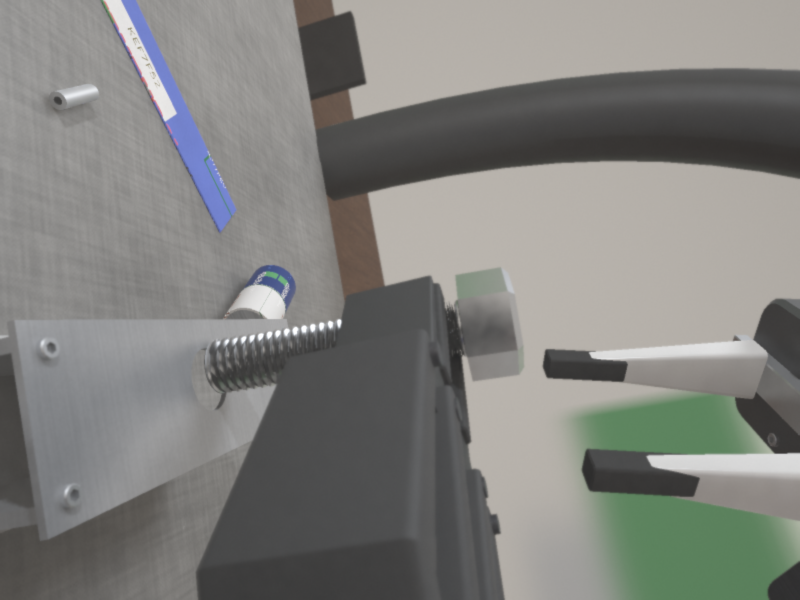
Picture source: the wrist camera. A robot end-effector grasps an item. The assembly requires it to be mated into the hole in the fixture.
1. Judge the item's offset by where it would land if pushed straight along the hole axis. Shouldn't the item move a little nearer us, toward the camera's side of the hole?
Yes

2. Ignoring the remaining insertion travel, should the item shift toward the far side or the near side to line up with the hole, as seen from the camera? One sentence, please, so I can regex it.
It should shift toward the near side.

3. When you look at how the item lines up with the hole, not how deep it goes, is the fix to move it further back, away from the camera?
No

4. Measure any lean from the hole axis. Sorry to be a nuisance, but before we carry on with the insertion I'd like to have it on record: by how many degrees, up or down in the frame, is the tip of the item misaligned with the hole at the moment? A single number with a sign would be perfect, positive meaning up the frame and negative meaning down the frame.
+3°

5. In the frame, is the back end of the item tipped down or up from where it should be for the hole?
down

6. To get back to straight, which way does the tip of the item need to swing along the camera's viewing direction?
Away from the camera

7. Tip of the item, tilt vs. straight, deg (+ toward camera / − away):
2°

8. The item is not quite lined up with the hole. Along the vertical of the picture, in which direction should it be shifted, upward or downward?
Downward

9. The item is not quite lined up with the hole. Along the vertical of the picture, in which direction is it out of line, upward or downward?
Upward
